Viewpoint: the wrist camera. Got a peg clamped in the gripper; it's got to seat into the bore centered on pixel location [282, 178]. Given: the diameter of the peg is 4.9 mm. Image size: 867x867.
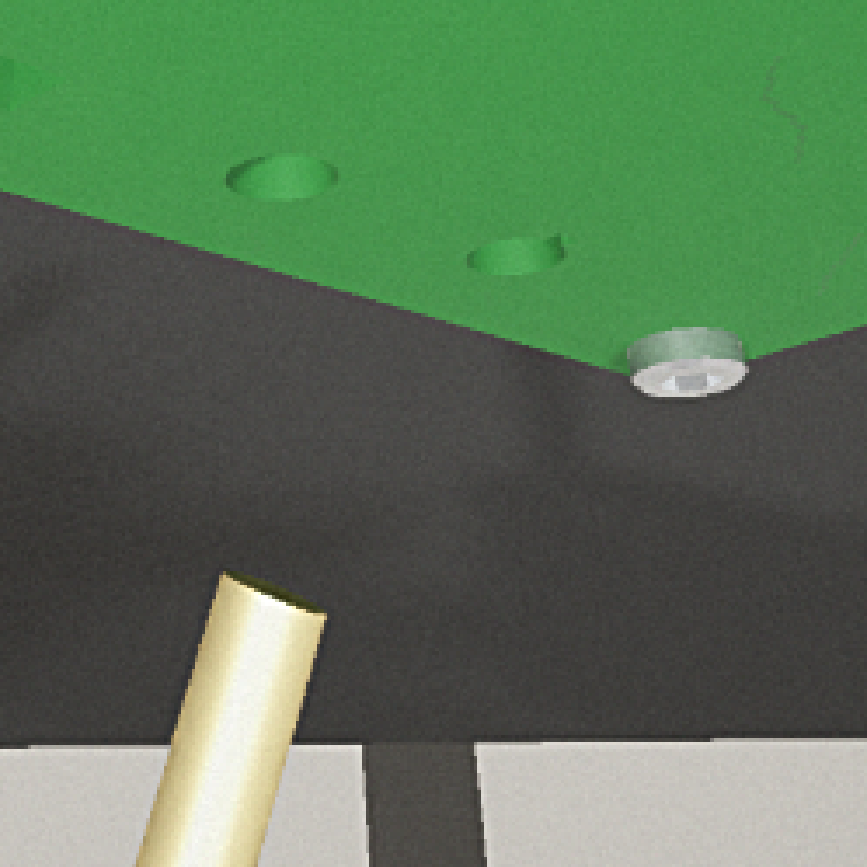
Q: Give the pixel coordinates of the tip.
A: (274, 592)

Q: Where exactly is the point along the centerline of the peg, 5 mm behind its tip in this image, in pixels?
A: (237, 719)

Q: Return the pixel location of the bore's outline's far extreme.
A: (282, 200)

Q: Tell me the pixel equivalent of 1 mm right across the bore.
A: 21.7

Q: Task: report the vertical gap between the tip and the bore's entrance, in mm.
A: 14.2

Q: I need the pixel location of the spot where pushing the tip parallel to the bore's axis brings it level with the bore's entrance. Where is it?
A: (263, 270)

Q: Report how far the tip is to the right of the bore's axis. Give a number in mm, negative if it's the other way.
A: -1.1

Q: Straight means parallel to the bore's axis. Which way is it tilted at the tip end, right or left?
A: right

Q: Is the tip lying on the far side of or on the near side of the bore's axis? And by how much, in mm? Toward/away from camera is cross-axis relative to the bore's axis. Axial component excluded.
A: 11.9 mm to the far side

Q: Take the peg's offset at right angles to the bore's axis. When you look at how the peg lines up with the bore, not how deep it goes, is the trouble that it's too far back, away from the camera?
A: Yes

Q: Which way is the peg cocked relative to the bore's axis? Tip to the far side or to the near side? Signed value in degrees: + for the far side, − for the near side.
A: -17

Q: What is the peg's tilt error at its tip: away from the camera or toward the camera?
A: The tip is off by 17° toward the camera.
